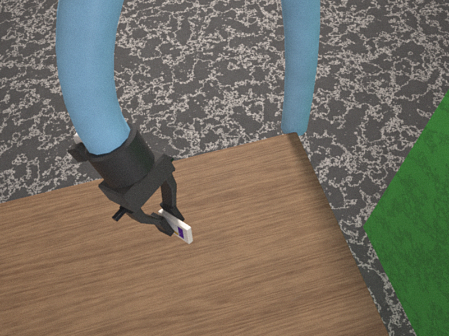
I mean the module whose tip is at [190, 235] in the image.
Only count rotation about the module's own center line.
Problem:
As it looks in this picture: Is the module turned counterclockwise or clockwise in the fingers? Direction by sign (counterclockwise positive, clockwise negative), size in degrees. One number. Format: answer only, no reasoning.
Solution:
-15
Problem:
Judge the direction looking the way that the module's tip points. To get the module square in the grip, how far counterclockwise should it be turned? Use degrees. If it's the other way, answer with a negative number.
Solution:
-15
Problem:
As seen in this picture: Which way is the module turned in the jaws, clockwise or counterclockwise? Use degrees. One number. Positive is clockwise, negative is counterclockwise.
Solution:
15
